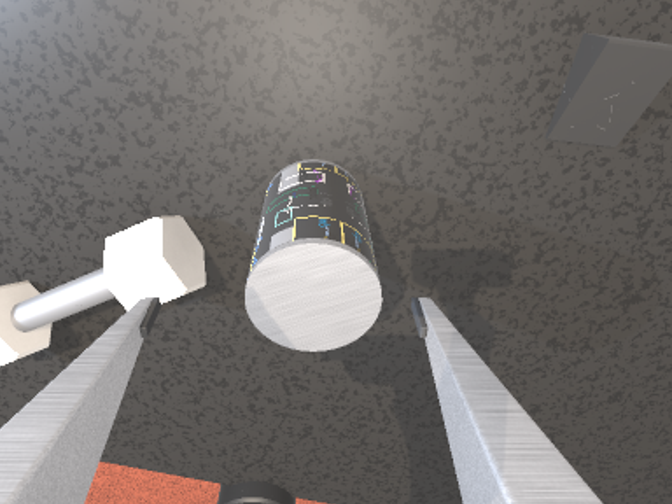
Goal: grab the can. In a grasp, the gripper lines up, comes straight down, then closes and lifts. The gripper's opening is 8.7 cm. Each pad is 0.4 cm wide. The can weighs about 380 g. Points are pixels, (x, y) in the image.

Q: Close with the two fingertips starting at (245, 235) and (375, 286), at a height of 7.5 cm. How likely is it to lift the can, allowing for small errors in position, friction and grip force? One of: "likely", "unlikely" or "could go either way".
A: likely
